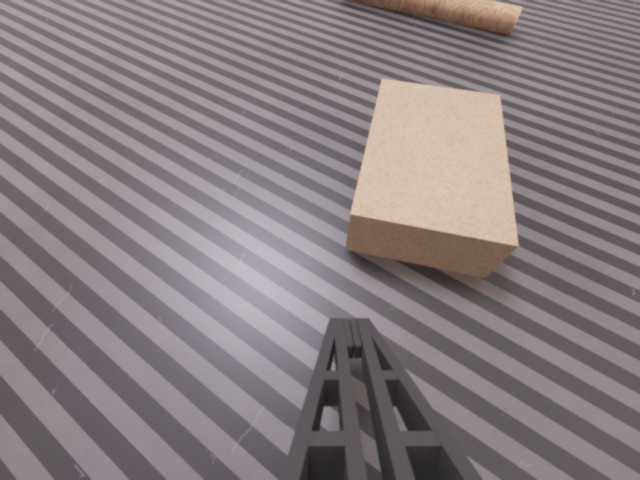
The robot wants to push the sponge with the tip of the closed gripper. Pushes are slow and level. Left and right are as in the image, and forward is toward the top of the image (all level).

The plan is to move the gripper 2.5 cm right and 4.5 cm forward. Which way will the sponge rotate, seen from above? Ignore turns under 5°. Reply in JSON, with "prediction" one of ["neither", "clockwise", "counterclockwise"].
{"prediction": "neither"}

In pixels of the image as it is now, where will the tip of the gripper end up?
(404, 212)

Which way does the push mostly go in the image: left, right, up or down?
up

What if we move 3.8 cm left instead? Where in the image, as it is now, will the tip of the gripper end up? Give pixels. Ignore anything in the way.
(231, 324)

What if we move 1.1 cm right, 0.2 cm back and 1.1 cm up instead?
(391, 320)
